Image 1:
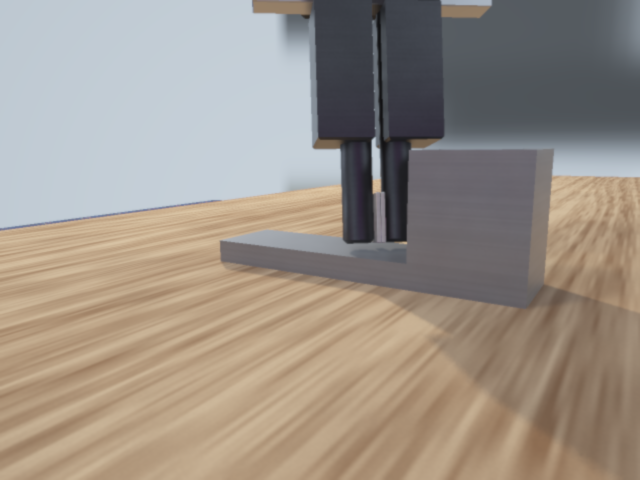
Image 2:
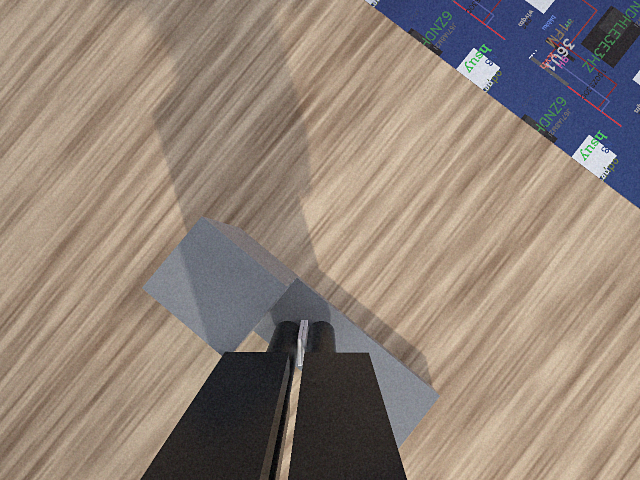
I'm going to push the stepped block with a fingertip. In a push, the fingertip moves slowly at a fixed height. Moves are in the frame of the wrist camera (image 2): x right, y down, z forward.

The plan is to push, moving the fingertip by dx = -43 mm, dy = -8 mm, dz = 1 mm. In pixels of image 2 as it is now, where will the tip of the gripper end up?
[223, 316]

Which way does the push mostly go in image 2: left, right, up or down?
left

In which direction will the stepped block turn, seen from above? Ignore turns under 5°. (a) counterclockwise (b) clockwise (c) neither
b
